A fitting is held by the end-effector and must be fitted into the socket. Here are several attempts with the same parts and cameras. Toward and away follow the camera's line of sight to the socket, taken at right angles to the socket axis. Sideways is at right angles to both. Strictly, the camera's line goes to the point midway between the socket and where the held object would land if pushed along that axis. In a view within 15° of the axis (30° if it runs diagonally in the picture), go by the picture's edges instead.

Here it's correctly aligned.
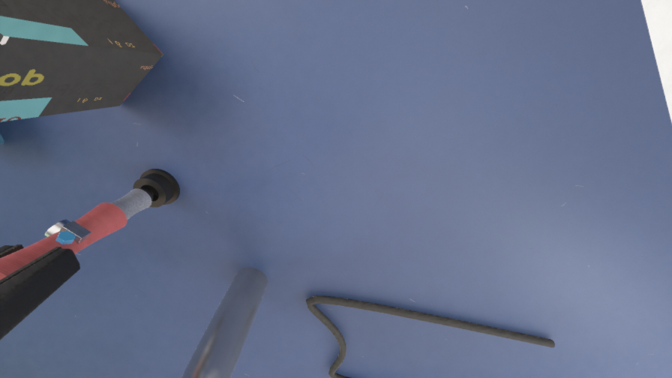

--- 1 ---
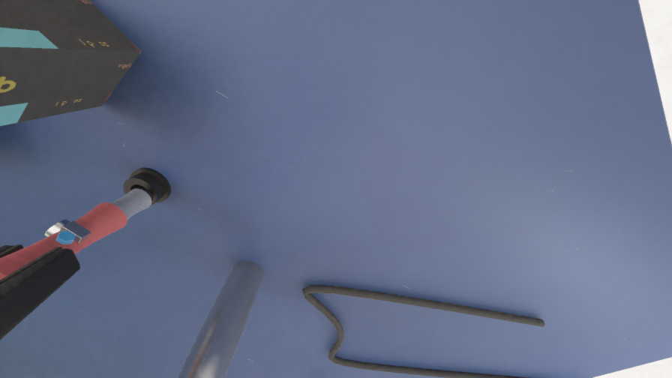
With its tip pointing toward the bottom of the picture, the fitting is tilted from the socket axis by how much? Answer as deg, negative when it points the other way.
3
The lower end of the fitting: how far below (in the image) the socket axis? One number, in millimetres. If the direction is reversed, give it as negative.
2.8
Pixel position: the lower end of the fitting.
[149, 193]
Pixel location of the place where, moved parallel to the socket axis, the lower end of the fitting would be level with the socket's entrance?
[150, 192]
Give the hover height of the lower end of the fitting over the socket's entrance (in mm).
0.6 mm

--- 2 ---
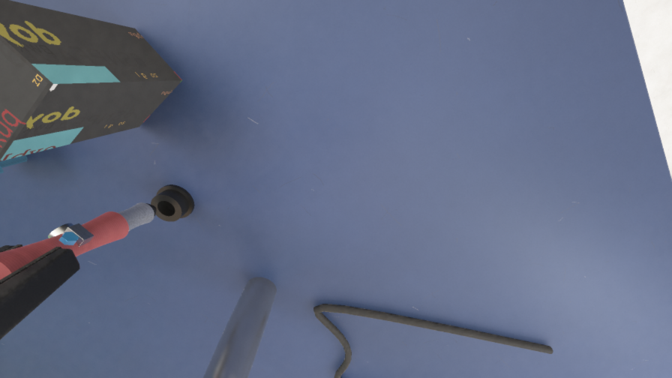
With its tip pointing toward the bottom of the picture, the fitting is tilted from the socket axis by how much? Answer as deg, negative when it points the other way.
9
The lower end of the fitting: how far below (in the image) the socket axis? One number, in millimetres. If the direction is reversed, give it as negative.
-3.9
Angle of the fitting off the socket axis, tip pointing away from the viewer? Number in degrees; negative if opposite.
6
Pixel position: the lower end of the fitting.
[152, 209]
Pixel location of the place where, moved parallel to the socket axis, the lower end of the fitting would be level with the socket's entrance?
[157, 206]
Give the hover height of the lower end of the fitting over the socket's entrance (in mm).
3.5 mm

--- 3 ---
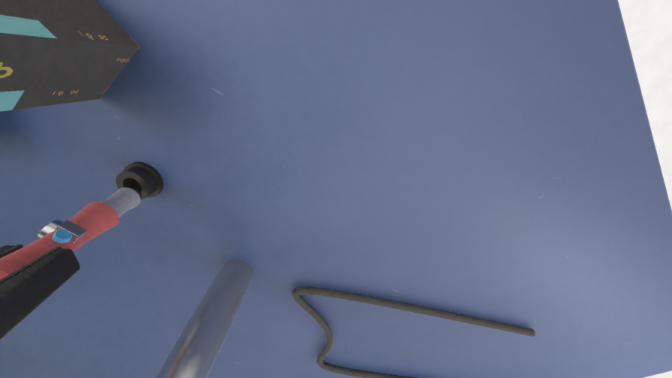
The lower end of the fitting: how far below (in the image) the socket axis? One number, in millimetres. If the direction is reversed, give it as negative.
3.5
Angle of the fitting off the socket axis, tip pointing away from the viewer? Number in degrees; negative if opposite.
6
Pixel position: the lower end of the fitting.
[136, 192]
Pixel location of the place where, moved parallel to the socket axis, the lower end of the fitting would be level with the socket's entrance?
[140, 189]
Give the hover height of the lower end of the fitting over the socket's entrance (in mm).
2.7 mm

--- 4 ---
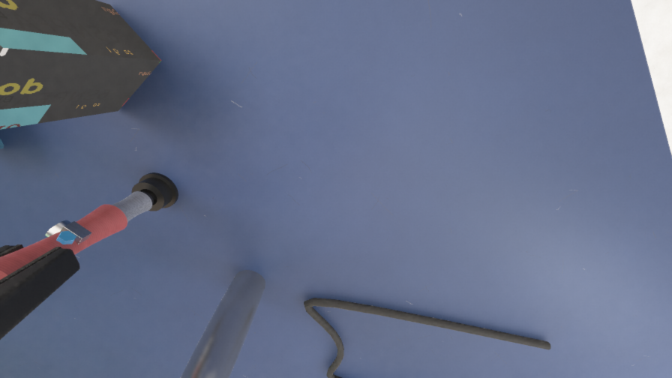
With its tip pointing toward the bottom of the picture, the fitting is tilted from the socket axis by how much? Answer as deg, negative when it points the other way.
2
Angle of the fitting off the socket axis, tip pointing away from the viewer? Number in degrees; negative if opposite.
1
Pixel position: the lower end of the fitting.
[149, 196]
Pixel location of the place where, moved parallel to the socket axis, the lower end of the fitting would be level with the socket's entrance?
[150, 196]
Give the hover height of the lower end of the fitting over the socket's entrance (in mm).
0.2 mm

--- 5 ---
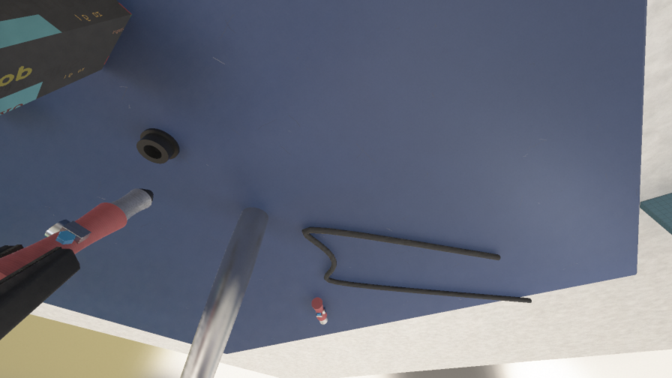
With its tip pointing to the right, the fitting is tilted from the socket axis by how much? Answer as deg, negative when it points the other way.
15
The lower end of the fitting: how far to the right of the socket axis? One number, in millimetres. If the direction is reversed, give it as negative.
12.2
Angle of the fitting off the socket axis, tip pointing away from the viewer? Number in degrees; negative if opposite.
12
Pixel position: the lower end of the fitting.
[149, 193]
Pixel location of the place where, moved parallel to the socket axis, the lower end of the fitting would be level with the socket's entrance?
[174, 163]
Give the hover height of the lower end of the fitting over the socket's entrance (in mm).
25.7 mm
